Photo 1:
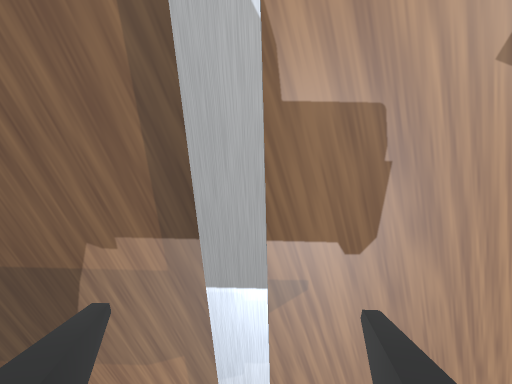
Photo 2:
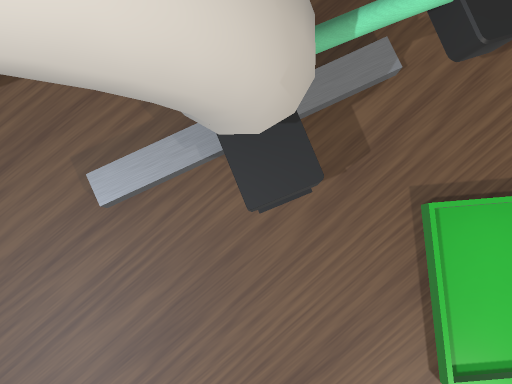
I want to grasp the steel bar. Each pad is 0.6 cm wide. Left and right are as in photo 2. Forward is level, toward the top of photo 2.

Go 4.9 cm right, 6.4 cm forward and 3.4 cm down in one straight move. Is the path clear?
No
